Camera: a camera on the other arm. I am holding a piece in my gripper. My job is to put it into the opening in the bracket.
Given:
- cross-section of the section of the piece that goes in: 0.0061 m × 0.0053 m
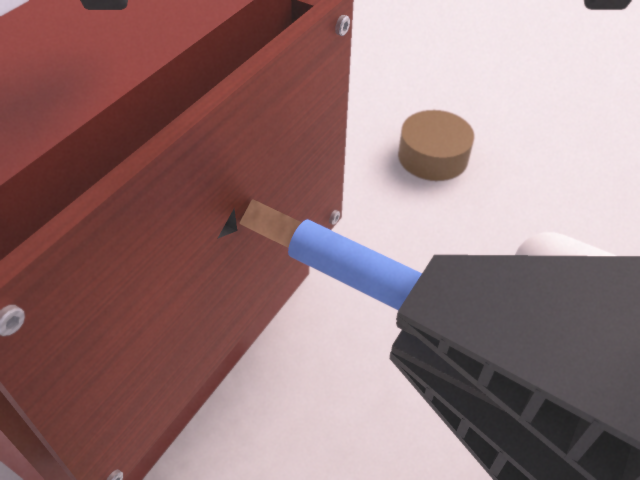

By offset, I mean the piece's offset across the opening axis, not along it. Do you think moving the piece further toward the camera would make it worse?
No
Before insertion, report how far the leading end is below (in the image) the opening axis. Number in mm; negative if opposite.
-4
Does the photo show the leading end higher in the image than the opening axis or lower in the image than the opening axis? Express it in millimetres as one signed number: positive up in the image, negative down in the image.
4
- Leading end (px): [248, 213]
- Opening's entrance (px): [229, 225]
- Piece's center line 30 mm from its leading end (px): [369, 271]
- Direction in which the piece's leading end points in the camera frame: [-0.85, -0.41, 0.33]
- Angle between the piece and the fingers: 1°
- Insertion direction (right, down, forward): [-0.84, -0.41, 0.35]
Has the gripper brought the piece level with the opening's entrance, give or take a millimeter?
Yes
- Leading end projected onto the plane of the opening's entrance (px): [247, 212]
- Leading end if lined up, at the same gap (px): [230, 226]
